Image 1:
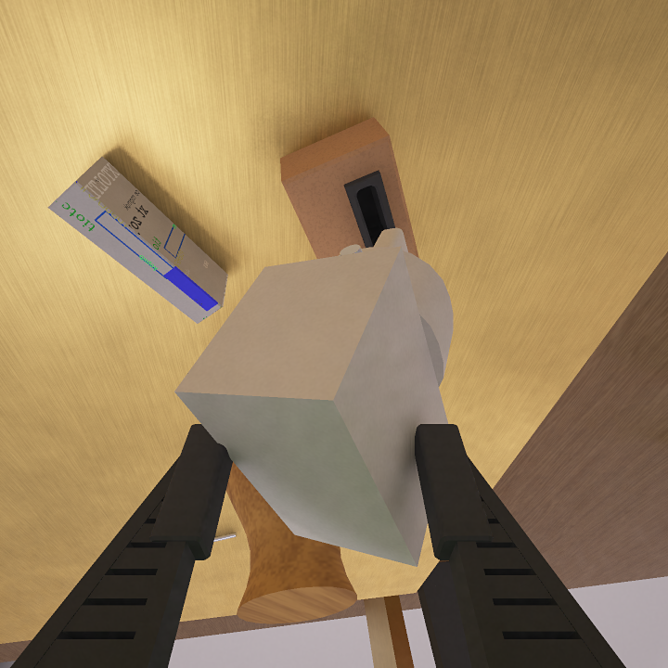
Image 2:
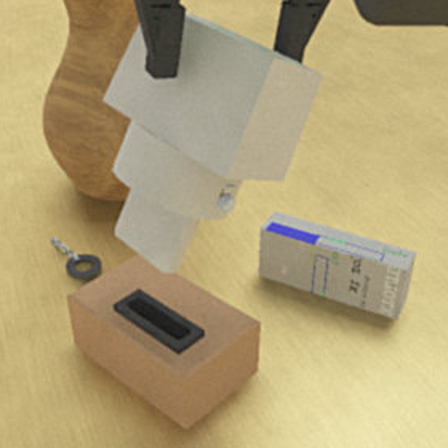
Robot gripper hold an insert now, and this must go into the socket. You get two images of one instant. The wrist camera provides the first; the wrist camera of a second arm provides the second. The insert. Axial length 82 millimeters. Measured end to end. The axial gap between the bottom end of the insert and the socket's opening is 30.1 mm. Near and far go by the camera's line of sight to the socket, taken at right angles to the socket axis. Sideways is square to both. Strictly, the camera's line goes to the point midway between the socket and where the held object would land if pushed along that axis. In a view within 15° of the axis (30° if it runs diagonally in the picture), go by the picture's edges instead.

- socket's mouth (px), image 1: (375, 223)
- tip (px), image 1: (401, 266)
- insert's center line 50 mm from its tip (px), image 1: (357, 370)
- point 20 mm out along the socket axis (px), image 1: (387, 248)
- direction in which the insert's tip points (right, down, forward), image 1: [0.34, -0.65, 0.68]
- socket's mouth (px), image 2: (157, 316)
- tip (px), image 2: (144, 252)
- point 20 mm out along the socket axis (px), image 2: (154, 275)
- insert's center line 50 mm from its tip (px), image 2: (198, 124)
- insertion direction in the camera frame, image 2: [0.00, 0.88, 0.48]
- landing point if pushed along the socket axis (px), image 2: (149, 316)
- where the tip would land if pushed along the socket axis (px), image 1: (382, 226)

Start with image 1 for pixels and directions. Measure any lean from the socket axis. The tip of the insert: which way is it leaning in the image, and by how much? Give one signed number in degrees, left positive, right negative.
-25°

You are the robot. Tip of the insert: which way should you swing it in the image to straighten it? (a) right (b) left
b

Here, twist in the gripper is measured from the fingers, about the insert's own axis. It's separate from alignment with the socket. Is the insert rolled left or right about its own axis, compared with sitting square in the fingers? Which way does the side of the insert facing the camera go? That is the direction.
left

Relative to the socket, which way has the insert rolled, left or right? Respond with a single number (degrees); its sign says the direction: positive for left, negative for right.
0

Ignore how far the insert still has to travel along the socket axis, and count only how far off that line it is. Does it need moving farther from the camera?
No.

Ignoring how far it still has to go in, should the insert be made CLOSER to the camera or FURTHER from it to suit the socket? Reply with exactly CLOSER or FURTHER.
CLOSER
